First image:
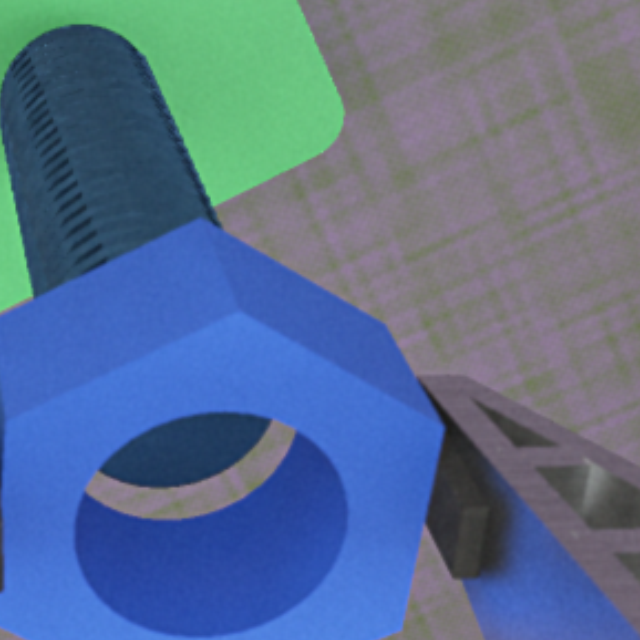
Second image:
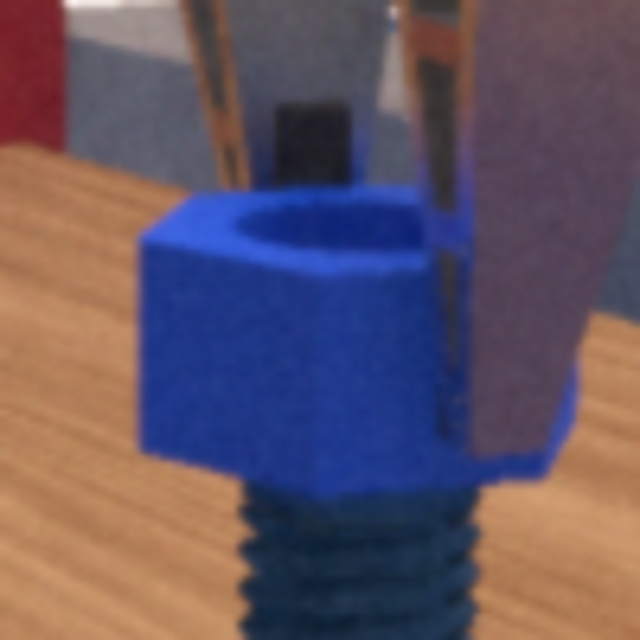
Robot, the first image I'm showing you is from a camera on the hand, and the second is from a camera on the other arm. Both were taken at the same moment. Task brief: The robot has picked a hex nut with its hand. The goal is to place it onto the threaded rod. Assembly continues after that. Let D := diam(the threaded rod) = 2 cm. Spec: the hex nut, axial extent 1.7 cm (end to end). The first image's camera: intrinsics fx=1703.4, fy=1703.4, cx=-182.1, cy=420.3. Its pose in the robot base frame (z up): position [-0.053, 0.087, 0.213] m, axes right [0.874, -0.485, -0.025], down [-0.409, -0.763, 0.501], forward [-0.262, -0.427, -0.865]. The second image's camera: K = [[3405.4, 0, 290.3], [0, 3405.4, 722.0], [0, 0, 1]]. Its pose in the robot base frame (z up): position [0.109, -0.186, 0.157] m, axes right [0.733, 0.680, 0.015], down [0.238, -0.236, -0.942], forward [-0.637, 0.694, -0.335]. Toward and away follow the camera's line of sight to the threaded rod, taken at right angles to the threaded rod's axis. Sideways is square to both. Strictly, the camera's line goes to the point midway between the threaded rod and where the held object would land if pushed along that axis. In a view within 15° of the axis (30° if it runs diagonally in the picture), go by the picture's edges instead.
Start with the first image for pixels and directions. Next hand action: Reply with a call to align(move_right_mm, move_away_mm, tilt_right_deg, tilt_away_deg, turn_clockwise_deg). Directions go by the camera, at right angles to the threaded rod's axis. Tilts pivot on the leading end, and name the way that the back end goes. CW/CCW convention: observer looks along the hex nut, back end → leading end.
align(0.0, 0.0, 0, 0, 0)
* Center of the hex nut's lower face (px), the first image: (175, 417)
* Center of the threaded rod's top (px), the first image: (169, 397)
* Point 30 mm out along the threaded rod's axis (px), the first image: (234, 603)
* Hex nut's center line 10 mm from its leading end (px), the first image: (195, 480)
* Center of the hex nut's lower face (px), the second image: (361, 438)
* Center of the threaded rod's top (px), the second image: (360, 480)
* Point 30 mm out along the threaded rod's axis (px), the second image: (369, 103)
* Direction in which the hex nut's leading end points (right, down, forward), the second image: [-0.01, 0.94, 0.33]
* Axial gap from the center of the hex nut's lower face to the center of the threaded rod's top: 3 mm
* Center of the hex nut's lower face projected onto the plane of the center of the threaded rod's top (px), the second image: (360, 480)
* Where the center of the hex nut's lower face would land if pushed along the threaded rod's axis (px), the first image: (169, 398)
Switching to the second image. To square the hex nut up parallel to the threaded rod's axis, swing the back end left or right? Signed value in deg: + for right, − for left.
0
